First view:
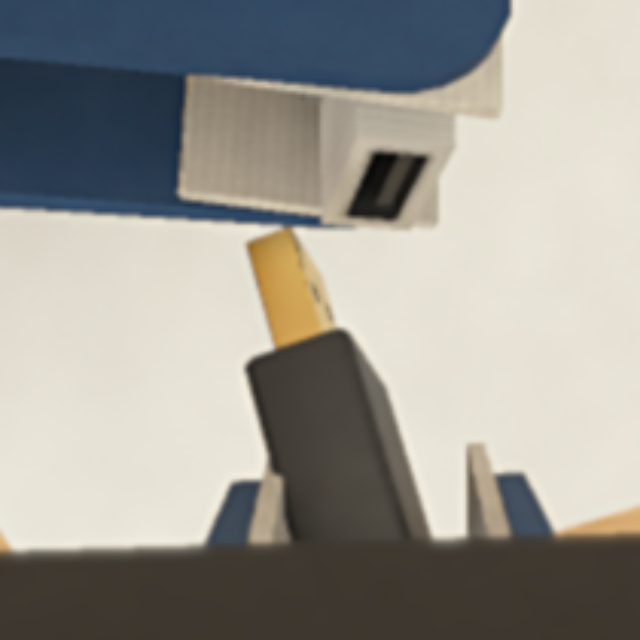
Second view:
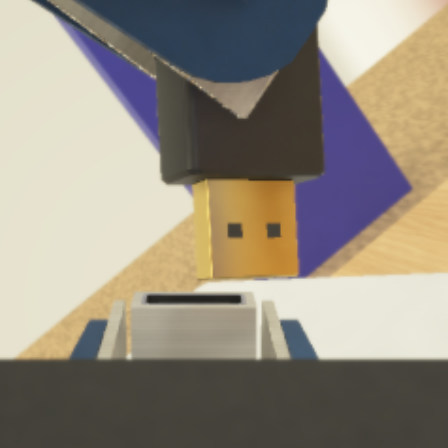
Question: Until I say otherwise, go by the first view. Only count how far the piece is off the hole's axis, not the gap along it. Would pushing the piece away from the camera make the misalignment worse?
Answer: Yes
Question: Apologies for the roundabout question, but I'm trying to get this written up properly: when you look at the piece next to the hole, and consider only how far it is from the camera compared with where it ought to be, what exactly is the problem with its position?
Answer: It's too far from the camera
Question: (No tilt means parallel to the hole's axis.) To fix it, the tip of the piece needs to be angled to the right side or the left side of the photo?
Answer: It needs to be angled to the right side.
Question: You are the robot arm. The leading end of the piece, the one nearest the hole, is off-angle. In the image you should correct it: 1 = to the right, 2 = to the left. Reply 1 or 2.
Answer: 1
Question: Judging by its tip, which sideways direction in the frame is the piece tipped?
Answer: Left
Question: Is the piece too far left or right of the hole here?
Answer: left
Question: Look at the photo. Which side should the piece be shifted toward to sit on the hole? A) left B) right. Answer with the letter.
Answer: B
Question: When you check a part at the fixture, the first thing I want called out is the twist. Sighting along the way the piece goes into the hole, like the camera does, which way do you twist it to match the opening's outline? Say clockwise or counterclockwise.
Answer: clockwise
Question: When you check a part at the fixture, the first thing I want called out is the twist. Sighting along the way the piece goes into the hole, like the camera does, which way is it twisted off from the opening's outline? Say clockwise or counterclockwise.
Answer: counterclockwise
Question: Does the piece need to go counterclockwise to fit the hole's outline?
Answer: No
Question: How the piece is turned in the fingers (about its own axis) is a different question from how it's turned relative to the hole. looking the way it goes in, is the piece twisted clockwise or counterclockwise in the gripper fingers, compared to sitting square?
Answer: counterclockwise
